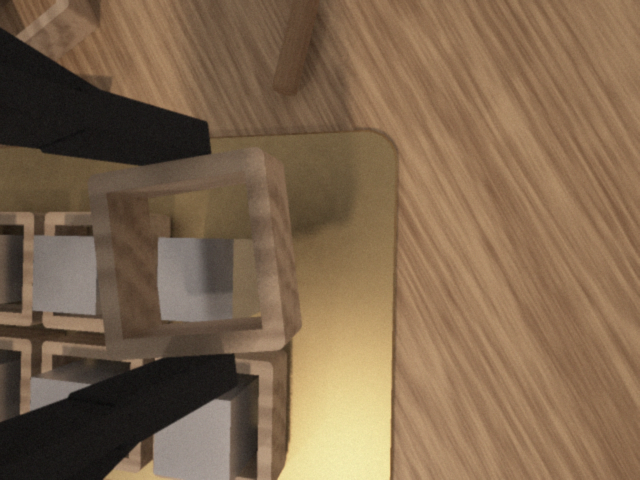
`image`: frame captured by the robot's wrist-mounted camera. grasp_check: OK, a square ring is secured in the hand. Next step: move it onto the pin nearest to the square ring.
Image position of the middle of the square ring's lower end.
[213, 254]
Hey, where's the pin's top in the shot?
[194, 280]
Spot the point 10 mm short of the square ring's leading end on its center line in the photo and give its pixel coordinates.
[192, 257]
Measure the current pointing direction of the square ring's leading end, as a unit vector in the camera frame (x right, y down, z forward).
[0.19, -0.02, 0.98]
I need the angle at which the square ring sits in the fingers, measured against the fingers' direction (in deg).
17°
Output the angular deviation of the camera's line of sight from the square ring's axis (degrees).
27°
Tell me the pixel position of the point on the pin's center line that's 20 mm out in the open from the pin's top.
[149, 287]
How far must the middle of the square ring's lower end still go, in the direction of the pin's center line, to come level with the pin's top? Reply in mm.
14 mm
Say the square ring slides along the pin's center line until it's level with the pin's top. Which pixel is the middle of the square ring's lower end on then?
[238, 253]
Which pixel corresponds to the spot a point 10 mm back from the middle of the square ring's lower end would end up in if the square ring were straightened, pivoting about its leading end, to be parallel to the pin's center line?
[190, 255]
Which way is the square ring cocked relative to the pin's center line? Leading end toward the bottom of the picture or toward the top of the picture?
Up
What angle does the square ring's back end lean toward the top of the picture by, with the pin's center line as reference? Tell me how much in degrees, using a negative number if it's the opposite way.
-2
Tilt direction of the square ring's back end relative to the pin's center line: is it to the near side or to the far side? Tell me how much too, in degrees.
Near side, 2°
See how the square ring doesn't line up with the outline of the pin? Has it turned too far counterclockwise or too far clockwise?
counterclockwise
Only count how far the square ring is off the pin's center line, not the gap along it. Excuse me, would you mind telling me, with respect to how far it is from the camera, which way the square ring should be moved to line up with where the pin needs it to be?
Farther from the camera
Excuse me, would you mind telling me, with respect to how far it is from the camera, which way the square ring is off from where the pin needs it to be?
Too near the camera
